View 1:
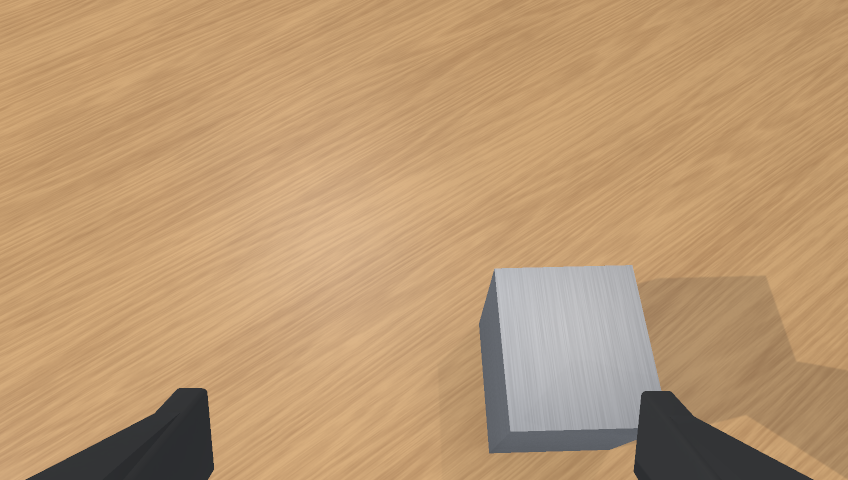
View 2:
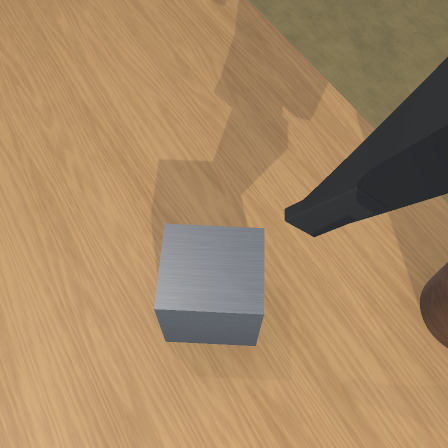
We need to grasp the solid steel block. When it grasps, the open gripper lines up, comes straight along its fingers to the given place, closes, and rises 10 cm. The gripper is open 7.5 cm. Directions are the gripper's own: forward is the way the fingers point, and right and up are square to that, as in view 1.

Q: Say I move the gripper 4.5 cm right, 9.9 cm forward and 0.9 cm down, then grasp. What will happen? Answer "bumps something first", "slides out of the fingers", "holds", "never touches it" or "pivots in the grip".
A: holds

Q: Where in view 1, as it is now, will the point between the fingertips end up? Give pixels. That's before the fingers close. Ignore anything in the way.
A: [548, 300]

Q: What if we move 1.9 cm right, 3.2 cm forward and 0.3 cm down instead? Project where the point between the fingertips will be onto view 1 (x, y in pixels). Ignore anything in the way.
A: [506, 367]
